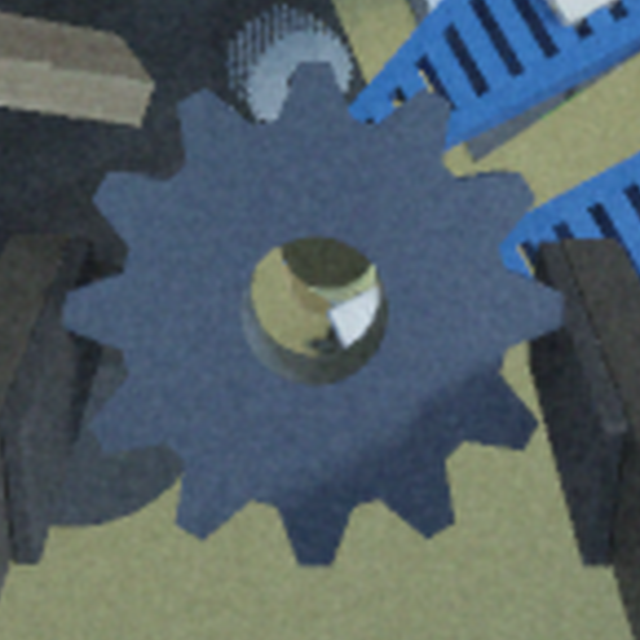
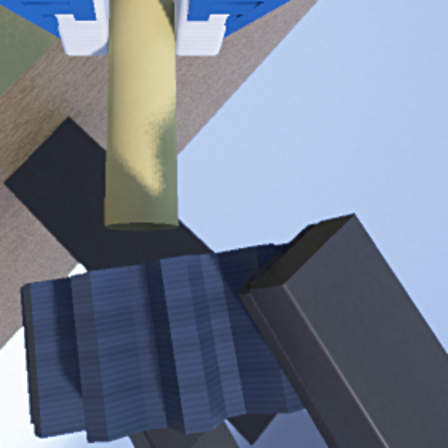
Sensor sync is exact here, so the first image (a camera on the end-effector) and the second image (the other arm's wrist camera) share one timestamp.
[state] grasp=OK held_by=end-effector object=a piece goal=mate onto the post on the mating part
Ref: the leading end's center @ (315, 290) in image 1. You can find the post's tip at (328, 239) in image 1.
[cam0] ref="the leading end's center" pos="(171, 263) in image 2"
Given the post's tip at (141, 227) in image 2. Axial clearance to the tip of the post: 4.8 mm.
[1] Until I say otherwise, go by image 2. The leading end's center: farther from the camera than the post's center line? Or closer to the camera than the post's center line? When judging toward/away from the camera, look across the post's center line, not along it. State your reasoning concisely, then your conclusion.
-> Leading end at (171, 263), post at (141, 227)
Gap along the axis ≈ 4.8 mm
Pushed straight on, it lands at (171, 229)
Its miss has a component of 2.9 px farther from the camera
Scale that way ≈ 0.76 px/mm
Offset = 2.9 / 0.76 = 3.8 mm
So: Farther
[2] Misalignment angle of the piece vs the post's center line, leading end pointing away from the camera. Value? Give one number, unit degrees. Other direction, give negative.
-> -2
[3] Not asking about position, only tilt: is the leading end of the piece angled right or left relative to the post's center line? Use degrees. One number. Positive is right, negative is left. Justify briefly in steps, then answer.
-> Leading end at (171, 263)
10 mm back along its center line: (182, 336)
If it were straight, that would be at (172, 337)
The difference has a component of 10.2 px right
At about 7.01 px/mm, that's 10.2 / 7.01 = 1.5 mm
Its rear end leans asin(1.5 / 10) = 9° that way, so its leading end points left
So: -9
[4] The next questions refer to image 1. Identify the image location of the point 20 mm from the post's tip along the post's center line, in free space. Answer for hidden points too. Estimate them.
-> (320, 222)
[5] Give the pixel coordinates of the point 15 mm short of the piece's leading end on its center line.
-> (314, 307)
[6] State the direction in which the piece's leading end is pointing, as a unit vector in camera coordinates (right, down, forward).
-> [-0.01, 0.07, 1.00]
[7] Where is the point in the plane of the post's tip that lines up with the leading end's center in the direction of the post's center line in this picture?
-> (317, 292)
